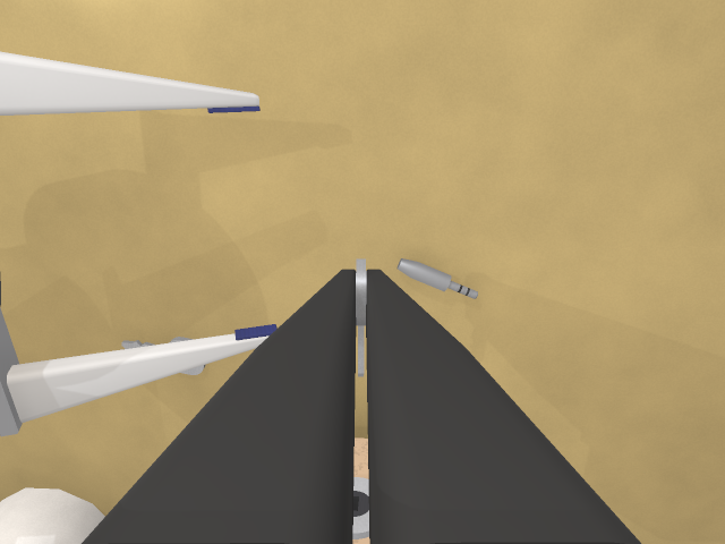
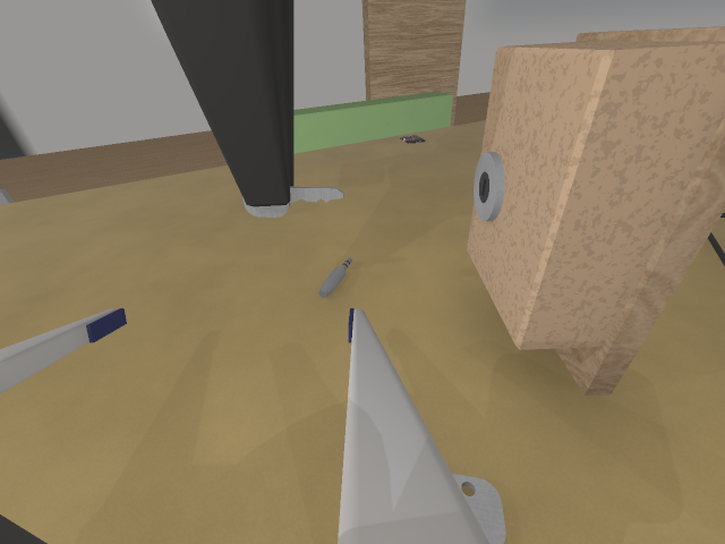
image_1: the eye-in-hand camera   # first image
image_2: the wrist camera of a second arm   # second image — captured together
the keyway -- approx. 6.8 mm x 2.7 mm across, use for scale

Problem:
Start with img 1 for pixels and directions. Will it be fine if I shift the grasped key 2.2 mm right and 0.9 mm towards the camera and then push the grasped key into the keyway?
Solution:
Not yet. That move goes the wrong way. Swing the grasped key's back end 3 degrees away from the camera, pivoting on its leading end. Turn it 5 degrees clockwise, as seen from its back end. Shift the grasped key 2.2 mm left and 0.9 mm towards the camera. Then slide it straight in.
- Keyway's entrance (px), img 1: (355, 503)
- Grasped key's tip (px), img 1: (360, 375)
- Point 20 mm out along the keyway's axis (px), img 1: (354, 461)
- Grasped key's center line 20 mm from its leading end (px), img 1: (360, 323)
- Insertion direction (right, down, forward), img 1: [0.00, 0.93, 0.38]
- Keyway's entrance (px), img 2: (484, 187)
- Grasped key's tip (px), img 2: (343, 195)
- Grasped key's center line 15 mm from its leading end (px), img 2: (306, 194)
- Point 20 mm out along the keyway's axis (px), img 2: (432, 190)
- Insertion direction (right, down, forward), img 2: [1.00, -0.05, -0.03]
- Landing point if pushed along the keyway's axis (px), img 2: (481, 188)
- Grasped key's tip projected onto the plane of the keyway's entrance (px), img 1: (361, 501)
